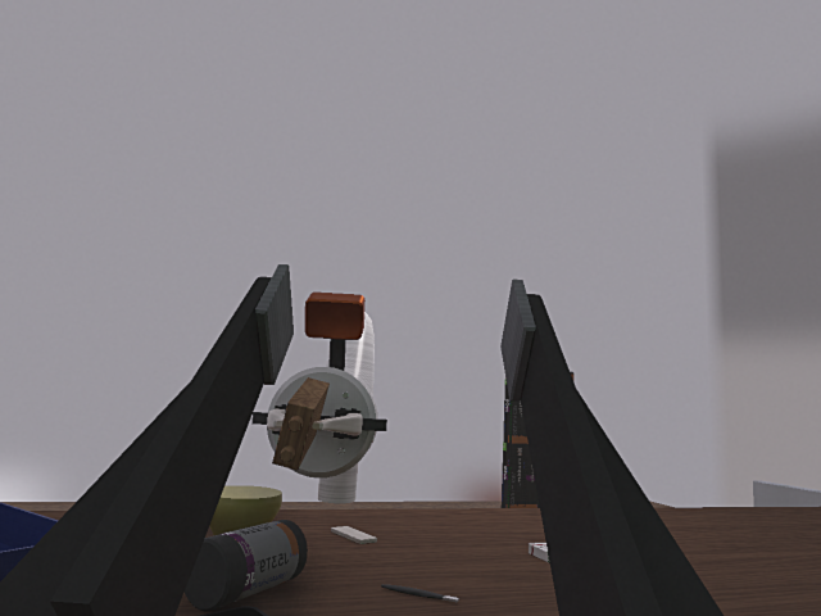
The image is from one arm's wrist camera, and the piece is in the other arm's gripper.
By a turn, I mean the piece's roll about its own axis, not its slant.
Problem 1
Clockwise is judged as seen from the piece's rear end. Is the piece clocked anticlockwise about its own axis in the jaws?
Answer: yes

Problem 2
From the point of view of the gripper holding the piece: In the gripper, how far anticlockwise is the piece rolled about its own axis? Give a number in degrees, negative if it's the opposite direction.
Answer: 12

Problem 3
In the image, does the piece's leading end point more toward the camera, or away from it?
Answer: toward

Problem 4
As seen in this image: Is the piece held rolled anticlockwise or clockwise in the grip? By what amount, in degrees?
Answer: 12 deg clockwise
